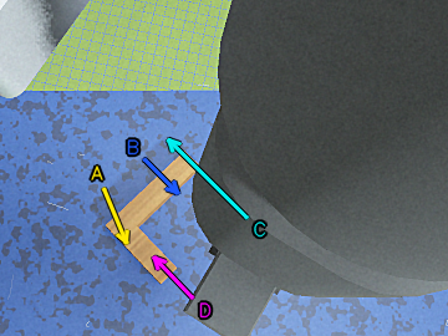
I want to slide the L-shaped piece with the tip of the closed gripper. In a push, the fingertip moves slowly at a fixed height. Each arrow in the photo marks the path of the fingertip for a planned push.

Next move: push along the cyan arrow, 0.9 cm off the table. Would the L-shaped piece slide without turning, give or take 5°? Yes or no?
No
